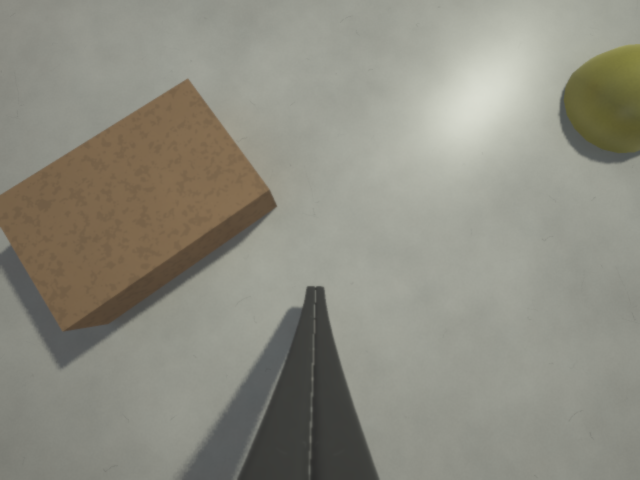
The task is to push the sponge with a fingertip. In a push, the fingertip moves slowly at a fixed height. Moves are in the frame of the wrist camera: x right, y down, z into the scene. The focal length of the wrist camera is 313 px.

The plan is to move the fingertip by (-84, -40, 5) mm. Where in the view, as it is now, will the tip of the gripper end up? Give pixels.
(152, 211)

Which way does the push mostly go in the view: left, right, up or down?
left

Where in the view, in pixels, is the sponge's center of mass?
(146, 205)

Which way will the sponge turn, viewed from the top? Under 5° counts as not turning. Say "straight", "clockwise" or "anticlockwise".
straight

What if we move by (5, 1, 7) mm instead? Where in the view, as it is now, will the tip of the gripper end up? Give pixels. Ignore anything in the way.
(326, 290)

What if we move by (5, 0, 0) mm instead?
(324, 290)
